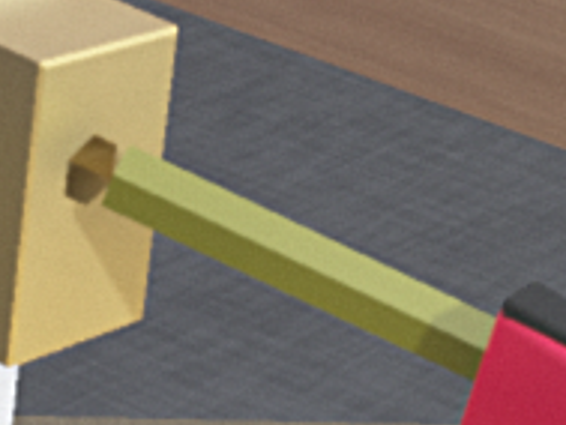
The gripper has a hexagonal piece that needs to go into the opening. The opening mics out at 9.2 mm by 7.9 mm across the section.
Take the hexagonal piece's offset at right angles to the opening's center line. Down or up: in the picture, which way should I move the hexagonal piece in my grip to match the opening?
down

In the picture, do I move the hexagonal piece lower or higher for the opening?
Move it lower in the picture.

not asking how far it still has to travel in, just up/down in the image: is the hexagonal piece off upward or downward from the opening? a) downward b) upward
b

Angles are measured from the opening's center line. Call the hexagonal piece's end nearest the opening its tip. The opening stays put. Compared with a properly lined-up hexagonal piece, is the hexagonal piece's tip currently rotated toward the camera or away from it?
The tip is rotated 34° toward the camera.

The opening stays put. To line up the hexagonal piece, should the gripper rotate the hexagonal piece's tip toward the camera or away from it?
Rotate the tip 34° away from the camera.
